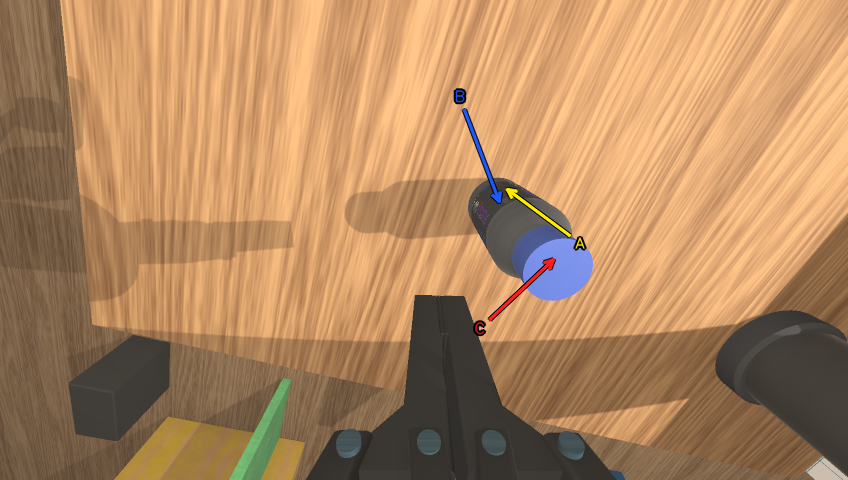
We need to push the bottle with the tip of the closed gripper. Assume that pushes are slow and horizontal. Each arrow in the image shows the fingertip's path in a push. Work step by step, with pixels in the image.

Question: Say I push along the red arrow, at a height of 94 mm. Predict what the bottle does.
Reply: Center of mass: (515, 226)
Path: (490, 319) to (553, 260)
The push is 94 mm up, and the edge of the base is 20 mm past the center of mass.
Tipping takes table friction over about 0.2, and most tables have more.
Answer: It starts to tip over.
